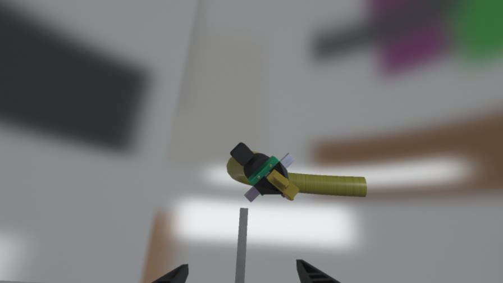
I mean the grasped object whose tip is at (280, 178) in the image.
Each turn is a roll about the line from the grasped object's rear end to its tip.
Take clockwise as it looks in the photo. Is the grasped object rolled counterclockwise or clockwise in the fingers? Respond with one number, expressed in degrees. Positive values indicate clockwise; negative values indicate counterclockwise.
-6

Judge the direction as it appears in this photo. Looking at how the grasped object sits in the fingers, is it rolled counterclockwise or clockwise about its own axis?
Counterclockwise
